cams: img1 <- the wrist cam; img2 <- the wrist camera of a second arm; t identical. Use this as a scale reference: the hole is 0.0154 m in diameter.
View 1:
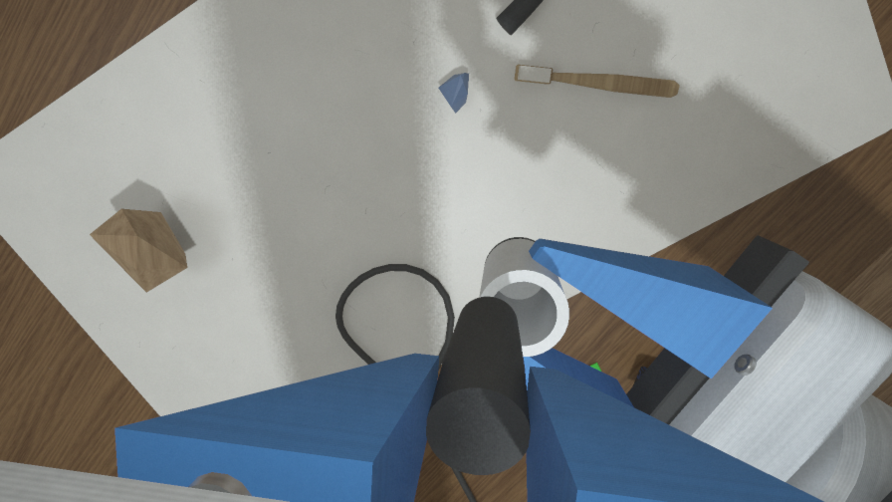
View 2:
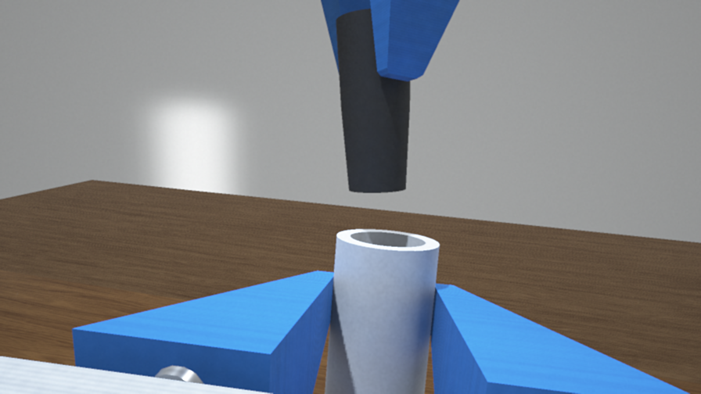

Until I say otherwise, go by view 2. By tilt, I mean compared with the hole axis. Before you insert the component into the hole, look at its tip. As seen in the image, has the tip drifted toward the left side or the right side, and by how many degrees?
The right side, 6 degrees
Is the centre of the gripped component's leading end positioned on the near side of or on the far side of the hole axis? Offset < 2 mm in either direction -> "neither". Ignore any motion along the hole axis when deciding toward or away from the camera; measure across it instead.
Far side
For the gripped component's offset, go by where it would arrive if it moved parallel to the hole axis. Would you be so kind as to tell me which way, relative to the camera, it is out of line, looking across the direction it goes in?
Away from the camera
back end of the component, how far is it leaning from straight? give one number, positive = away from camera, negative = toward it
-3°
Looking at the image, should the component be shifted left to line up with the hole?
No
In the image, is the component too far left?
Yes
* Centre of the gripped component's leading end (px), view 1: x=487, y=323
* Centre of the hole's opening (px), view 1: x=522, y=314
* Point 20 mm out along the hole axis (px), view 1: x=526, y=349
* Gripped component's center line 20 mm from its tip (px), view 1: x=482, y=376
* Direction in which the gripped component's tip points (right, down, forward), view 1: [0.12, -0.33, 0.93]
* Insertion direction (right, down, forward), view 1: [0.11, -0.22, 0.97]
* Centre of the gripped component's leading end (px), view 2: x=377, y=189
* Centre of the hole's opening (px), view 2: x=387, y=238
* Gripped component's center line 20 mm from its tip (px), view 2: x=375, y=95
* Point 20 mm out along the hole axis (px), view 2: x=396, y=139
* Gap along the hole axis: 9.4 mm
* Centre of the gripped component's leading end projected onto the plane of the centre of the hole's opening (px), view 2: x=373, y=231
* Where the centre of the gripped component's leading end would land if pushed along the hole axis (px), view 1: x=489, y=308
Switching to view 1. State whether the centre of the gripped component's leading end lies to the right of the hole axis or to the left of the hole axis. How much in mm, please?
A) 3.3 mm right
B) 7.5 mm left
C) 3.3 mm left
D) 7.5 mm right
B
